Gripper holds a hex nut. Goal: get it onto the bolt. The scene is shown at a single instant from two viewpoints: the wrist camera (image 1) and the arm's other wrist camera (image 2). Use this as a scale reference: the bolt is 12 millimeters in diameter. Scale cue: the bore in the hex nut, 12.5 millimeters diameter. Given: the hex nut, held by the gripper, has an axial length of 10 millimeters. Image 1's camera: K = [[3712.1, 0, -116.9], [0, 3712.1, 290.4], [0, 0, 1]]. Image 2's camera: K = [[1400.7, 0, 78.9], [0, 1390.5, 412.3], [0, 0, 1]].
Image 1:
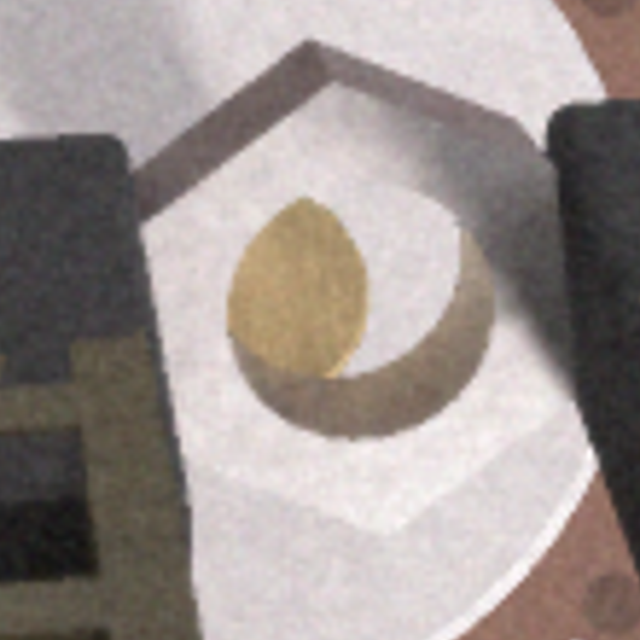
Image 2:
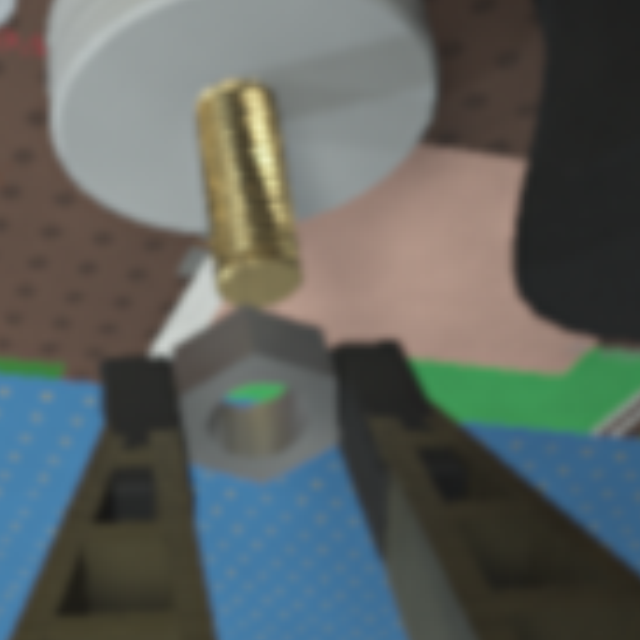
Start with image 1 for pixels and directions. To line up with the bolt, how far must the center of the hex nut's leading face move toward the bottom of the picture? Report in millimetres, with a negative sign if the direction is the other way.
1.3
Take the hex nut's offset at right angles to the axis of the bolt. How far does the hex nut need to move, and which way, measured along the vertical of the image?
1.3 mm toward the bottom
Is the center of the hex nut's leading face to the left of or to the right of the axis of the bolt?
Right
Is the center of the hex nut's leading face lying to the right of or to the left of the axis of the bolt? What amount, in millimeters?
2.5 mm right
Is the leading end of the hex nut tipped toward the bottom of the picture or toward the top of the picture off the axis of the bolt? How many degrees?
19 degrees up
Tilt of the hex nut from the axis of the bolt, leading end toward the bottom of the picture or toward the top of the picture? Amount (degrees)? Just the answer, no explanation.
19 degrees up
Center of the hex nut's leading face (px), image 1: [333, 255]
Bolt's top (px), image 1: [260, 294]
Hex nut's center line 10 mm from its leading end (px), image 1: [360, 311]
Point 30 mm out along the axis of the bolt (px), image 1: [323, 257]
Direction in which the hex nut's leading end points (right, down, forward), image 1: [-0.01, -0.27, 0.96]
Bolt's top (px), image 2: [259, 285]
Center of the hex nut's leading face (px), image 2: [248, 368]
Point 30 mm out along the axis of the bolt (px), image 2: [285, 488]
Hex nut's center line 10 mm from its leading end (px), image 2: [258, 420]
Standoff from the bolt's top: 12.1 mm
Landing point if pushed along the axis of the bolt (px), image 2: [239, 291]
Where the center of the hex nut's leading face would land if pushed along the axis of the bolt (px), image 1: [307, 270]
